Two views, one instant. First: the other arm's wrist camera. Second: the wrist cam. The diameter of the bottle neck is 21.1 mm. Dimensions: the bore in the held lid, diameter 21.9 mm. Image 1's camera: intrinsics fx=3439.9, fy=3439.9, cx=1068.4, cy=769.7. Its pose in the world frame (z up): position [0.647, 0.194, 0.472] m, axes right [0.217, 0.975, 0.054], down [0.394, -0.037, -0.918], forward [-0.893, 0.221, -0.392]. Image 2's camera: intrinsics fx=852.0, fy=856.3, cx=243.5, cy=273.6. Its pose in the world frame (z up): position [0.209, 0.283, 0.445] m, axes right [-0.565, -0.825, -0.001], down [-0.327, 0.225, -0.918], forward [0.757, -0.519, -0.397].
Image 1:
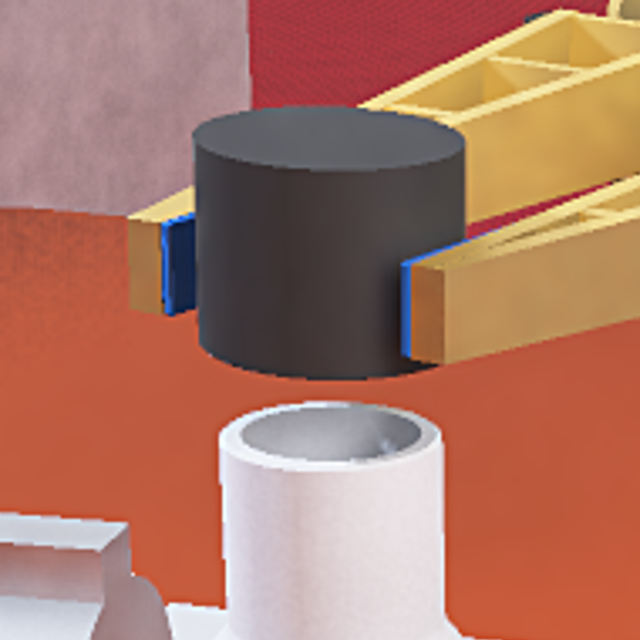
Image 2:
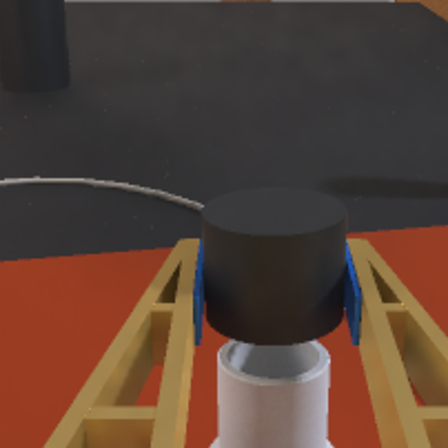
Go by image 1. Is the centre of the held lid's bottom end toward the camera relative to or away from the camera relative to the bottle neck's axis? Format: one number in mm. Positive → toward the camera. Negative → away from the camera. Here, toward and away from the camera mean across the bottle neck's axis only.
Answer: -0.7
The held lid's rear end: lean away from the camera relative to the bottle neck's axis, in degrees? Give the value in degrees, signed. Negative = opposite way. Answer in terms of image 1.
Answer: 0
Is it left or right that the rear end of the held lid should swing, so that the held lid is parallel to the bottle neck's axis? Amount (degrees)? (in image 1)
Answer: Left, 1°
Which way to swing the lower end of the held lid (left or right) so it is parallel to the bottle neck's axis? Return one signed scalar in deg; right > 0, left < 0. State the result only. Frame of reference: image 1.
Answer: 1
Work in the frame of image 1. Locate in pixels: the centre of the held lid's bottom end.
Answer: [333, 342]
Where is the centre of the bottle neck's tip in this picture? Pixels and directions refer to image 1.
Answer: [331, 433]
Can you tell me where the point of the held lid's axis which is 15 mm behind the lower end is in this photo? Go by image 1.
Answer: [330, 188]
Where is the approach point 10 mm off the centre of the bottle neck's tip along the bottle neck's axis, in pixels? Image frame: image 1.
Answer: [328, 333]
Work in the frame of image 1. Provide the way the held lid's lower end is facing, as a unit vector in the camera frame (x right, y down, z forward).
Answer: [-0.07, 0.92, 0.40]
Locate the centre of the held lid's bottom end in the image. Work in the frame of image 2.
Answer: [274, 313]
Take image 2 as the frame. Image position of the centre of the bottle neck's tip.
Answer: [273, 354]
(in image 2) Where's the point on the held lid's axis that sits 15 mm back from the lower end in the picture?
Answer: [273, 236]
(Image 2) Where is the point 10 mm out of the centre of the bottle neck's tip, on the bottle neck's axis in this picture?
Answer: [274, 306]
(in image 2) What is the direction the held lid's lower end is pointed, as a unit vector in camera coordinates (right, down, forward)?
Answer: [0.02, 0.92, 0.40]
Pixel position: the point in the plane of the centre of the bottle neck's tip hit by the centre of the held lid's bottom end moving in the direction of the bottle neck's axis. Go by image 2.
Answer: [273, 357]
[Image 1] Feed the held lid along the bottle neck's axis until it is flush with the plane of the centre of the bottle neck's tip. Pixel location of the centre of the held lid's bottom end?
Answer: [336, 431]
